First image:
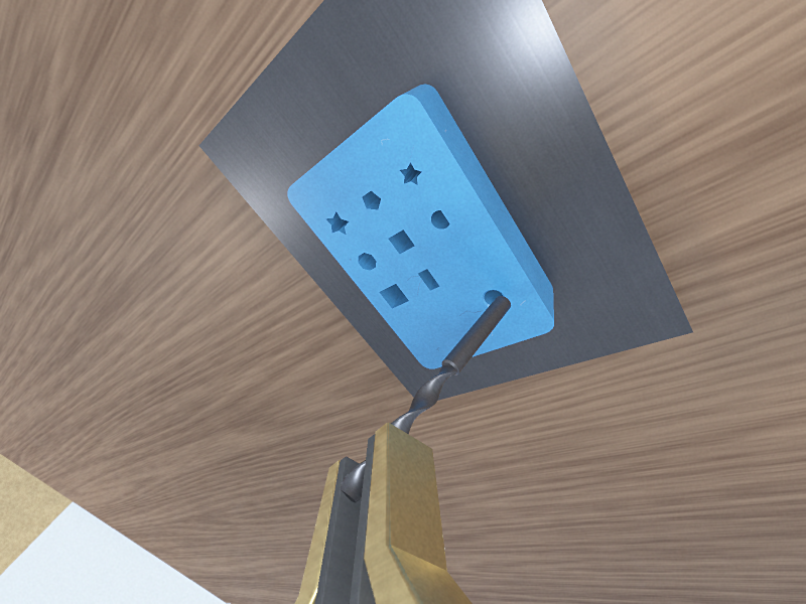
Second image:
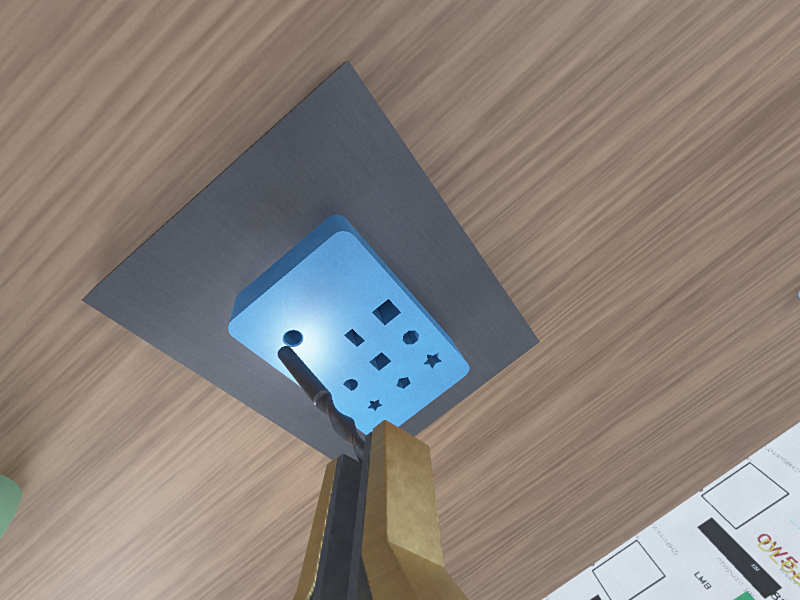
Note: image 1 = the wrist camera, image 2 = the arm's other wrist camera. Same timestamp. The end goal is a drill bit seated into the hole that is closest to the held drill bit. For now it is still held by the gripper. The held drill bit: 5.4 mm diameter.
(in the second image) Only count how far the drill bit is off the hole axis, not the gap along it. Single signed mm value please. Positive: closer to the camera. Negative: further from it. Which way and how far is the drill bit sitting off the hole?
-2.8
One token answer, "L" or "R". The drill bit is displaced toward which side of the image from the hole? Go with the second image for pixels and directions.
L
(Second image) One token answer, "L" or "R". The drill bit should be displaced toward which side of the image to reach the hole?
R
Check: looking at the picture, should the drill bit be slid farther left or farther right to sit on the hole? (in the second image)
Farther right
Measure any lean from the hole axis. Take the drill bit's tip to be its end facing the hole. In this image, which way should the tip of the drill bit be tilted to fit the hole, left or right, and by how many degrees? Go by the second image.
Right, 19 degrees
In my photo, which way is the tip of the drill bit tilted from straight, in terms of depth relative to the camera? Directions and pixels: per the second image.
Away from the camera
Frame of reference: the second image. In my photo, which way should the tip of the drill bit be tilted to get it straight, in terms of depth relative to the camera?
Toward the camera
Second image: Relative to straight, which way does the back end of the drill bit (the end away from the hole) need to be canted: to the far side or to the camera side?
Far side
